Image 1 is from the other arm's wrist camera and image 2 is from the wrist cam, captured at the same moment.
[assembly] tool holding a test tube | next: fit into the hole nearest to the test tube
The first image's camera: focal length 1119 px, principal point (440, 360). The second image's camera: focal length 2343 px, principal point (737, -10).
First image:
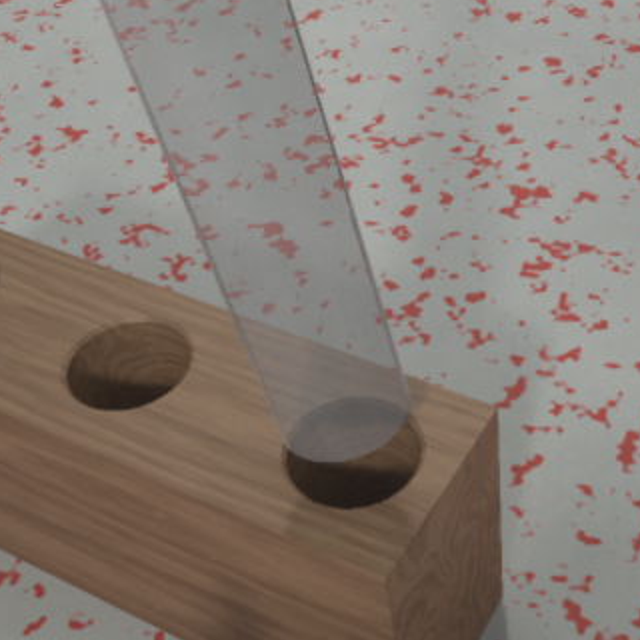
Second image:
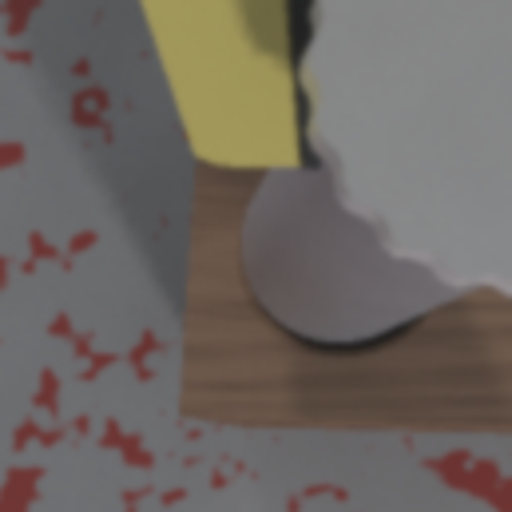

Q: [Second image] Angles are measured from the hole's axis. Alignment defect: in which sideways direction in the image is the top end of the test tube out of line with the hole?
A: Right

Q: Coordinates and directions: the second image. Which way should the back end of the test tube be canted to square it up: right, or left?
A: It should be canted left.
